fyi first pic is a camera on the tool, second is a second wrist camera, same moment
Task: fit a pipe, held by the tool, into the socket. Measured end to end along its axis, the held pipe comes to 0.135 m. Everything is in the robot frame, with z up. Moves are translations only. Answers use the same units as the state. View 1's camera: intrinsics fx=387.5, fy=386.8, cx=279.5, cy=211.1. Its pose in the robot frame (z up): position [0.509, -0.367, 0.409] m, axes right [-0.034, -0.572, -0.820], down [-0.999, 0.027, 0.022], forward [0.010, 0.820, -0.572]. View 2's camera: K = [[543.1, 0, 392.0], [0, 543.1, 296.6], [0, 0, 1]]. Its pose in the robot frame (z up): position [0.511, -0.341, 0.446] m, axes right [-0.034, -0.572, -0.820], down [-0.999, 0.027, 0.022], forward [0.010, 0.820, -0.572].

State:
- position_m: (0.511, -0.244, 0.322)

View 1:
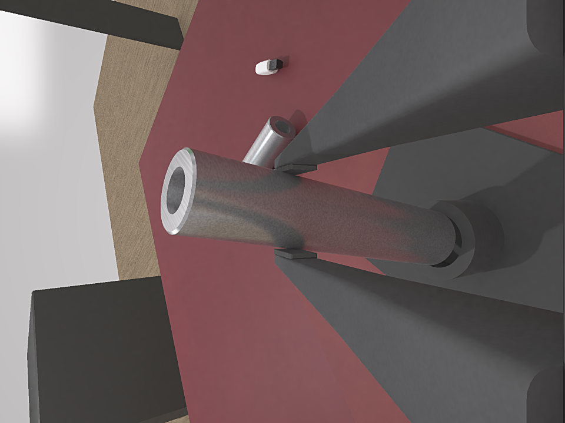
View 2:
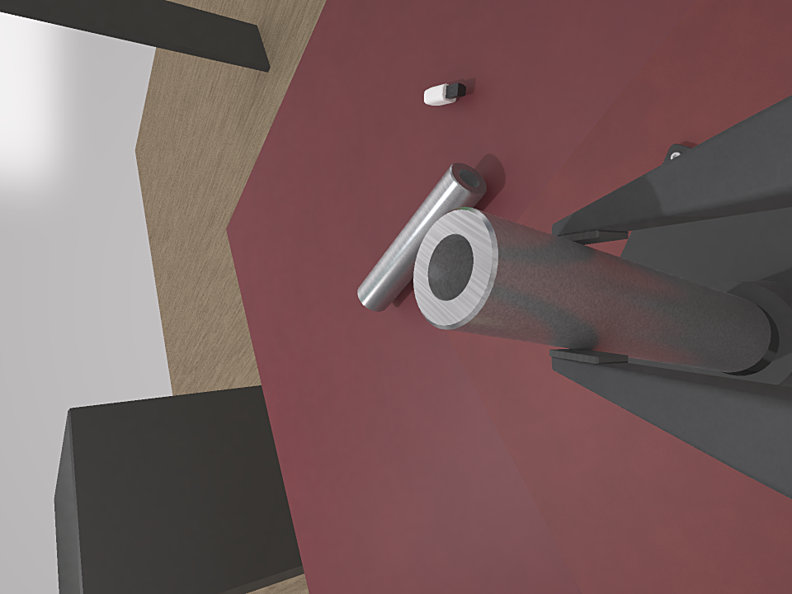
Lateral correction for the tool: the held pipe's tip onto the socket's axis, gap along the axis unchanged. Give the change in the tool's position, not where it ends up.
(-0.001, -0.001, 0.000)
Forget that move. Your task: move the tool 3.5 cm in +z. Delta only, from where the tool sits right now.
(0.000, 0.000, 0.035)
